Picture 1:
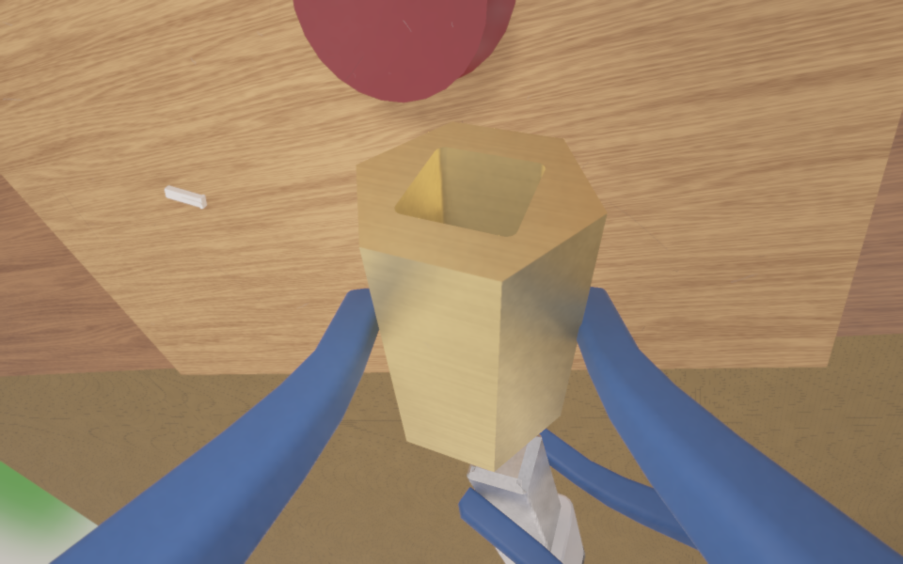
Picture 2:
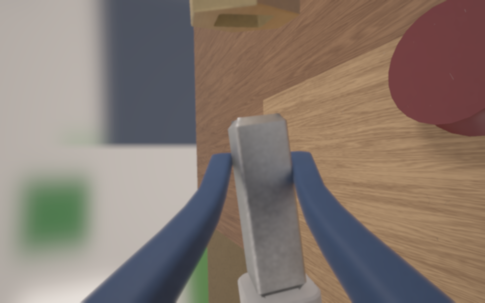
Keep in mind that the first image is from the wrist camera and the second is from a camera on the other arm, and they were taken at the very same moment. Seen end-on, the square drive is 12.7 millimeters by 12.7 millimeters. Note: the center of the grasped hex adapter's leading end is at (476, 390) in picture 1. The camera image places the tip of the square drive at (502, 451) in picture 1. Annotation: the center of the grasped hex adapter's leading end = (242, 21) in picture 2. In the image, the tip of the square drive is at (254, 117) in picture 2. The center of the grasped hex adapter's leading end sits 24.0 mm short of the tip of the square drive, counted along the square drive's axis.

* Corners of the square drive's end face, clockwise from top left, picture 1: (486, 422), (534, 434), (520, 484), (470, 470)
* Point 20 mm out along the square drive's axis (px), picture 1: (481, 402)
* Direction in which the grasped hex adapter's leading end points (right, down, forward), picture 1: [0.05, 0.68, 0.73]
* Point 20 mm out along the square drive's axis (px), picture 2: (243, 37)
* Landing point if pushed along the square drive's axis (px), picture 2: (254, 117)
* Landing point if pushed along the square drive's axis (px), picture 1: (502, 451)

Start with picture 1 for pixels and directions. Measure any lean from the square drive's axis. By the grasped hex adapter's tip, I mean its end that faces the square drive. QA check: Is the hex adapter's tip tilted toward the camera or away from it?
The tip is tilted 4° away from the camera.

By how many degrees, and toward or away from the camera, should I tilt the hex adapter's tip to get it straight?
4 degrees, toward the camera.

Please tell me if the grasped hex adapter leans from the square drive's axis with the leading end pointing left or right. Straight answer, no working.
Left

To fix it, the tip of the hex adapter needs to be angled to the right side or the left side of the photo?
It needs to be angled to the right side.

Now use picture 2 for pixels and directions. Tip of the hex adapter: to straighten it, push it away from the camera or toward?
Toward

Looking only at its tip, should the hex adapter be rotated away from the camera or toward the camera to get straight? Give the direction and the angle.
Toward the camera, 10°
